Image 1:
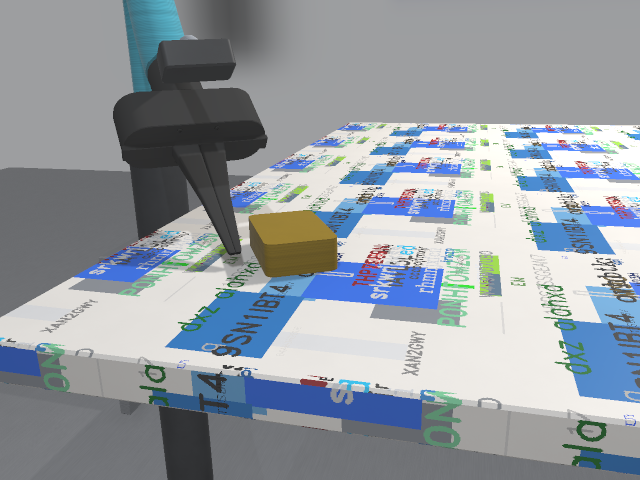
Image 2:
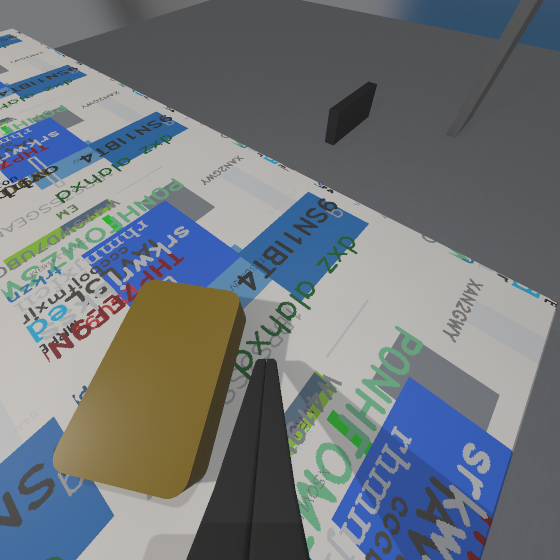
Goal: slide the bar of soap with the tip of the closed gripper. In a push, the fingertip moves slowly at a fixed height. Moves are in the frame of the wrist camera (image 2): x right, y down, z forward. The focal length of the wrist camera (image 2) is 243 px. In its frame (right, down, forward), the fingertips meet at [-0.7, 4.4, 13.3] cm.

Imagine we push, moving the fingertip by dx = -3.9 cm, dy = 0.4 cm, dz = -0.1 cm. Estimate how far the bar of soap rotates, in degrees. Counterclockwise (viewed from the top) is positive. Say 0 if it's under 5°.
0

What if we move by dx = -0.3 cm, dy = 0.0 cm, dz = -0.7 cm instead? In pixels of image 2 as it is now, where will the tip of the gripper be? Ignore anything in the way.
[260, 365]
